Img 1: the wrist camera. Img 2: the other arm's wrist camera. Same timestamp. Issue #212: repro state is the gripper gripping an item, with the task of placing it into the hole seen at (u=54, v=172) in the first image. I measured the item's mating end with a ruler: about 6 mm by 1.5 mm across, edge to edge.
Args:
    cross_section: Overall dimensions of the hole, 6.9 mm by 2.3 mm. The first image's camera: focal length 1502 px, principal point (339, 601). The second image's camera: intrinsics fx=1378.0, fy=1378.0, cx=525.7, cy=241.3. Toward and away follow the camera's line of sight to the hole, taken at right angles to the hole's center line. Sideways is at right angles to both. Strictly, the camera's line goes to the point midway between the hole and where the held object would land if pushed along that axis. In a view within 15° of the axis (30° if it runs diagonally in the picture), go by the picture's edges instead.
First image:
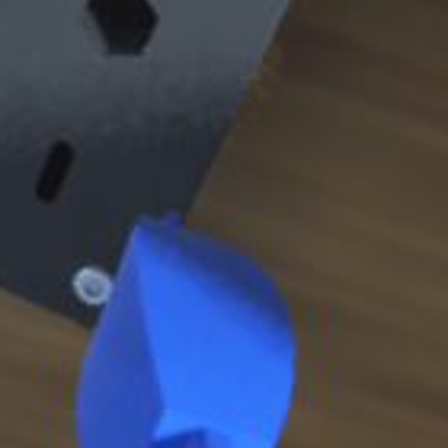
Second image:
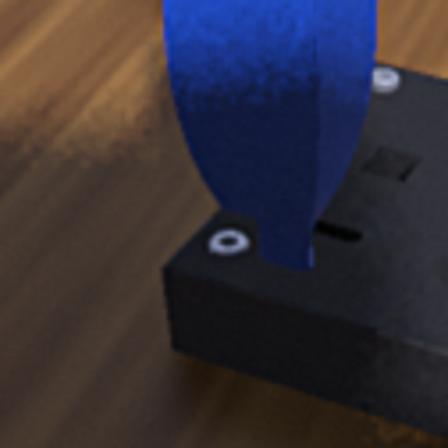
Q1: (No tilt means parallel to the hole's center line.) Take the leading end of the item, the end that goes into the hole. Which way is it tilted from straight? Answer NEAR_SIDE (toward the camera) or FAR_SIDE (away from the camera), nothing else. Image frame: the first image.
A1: FAR_SIDE
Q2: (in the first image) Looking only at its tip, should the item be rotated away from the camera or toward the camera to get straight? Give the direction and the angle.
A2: Toward the camera, 4°
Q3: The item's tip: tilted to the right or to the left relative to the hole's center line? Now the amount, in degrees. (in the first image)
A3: left, 7 degrees
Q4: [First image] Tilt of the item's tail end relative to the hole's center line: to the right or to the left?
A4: right
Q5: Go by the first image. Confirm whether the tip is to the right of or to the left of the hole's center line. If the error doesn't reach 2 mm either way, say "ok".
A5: right
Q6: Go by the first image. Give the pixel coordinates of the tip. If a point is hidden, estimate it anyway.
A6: (164, 237)
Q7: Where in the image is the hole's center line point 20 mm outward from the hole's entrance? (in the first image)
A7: (21, 249)
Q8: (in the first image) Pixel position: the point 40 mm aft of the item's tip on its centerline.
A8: (188, 421)
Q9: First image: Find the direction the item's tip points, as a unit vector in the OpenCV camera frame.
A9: [-0.14, -0.56, 0.82]
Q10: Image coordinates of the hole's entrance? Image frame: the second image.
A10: (335, 231)
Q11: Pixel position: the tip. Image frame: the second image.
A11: (286, 261)
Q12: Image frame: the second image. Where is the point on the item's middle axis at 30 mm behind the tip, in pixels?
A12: (274, 35)
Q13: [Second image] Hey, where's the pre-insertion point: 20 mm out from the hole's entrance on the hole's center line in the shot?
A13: (329, 82)
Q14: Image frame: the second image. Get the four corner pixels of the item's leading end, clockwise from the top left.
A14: (263, 249), (314, 264), (308, 274), (257, 258)
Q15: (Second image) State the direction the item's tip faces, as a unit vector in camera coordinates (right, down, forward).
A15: [-0.09, 0.70, 0.71]
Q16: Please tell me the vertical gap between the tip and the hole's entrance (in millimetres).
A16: 4.6 mm
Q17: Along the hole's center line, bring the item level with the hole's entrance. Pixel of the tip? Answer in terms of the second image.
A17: (288, 294)
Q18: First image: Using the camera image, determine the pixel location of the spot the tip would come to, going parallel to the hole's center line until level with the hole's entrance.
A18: (168, 220)
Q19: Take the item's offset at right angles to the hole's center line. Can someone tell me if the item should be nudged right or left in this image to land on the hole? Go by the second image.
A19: It should be nudged right.
